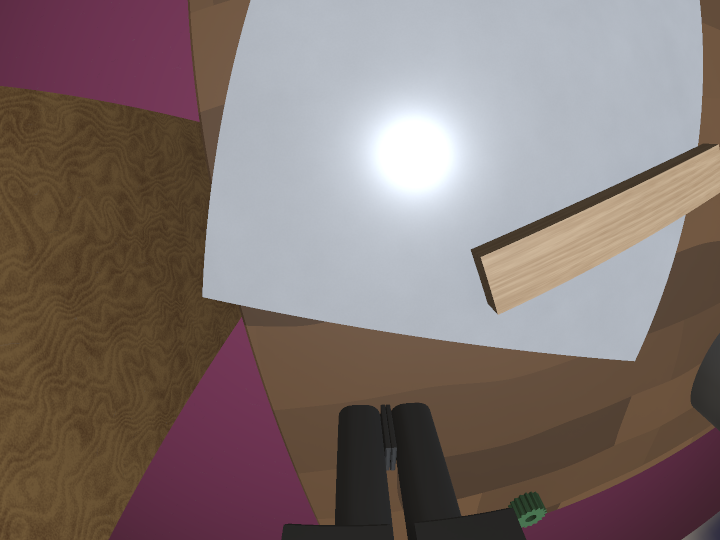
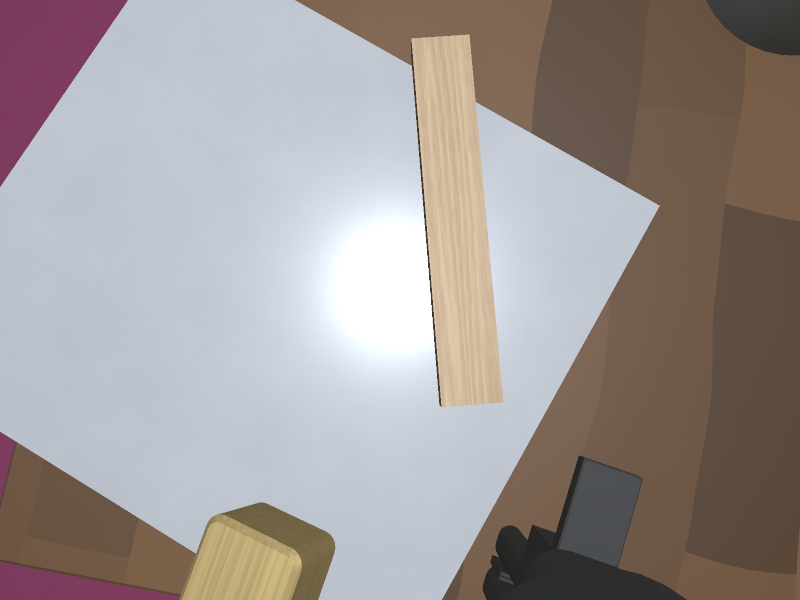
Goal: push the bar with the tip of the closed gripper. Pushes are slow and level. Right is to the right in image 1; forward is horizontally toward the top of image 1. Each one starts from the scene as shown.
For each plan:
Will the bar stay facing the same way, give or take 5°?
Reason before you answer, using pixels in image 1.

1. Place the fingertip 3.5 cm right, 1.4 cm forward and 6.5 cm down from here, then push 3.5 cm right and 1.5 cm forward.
Center of mass: (630, 211)
Path: (443, 303) to (511, 272)
Looking along the push, its line passes 0.1 cm right of the center of mass.
That leaves almost no lever to turn it.
Answer: Yes.

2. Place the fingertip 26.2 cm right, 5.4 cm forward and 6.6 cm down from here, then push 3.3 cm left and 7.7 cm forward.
Center of mass: (630, 211)
Path: (718, 238) to (705, 127)
Looking along the push, its line passes 9.8 cm right of the center of mass.
Pushing on the right turns it counterclockwise.
Answer: No.

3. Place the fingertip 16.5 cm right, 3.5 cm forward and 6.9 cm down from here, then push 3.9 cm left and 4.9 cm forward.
Center of mass: (630, 211)
Path: (638, 261) to (603, 175)
Looking along the push, its line passes 0.7 cm left of the center of mass.
Pushing on the left turns it clockwise.
Answer: No.

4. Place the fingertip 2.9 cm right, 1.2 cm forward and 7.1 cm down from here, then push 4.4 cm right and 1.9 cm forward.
Center of mass: (630, 211)
Path: (430, 302) to (514, 265)
The line of the push goes through the center of mass.
That leaves almost no lever to turn it.
Answer: Yes.

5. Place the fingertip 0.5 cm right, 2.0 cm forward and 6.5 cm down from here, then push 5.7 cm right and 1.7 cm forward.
Center of mass: (630, 211)
Path: (384, 292) to (499, 258)
Looking along the push, its line passes 0.2 cm right of the center of mass.
That leaves almost no lever to turn it.
Answer: Yes.
